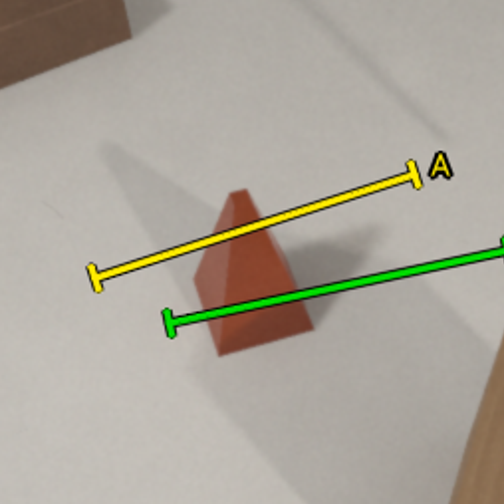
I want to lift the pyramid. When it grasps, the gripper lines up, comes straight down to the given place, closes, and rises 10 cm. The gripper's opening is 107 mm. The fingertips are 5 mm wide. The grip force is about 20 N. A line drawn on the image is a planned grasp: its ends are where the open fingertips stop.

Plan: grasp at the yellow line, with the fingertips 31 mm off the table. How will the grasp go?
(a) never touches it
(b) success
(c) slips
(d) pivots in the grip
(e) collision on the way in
b
